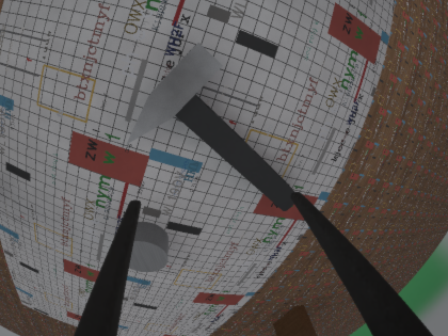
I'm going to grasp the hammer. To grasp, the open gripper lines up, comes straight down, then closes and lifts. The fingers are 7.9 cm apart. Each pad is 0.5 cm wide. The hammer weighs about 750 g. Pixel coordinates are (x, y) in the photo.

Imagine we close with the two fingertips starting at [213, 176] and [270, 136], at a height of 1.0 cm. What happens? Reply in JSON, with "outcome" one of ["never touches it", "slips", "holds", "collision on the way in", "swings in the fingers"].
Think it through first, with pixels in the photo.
Way in: clear.
The fingers overlap it by 1.3 cm from their tips.
Width at the pads: 2.7 cm
Once gripped, the pads press on it about 10° from head-on.
Weight: about 750 g
Center of mass: [182, 97], 9.6 cm horizontally from the middle of where it's gripped
That's more twist than the pads can resist.
Answer: {"outcome": "swings in the fingers"}
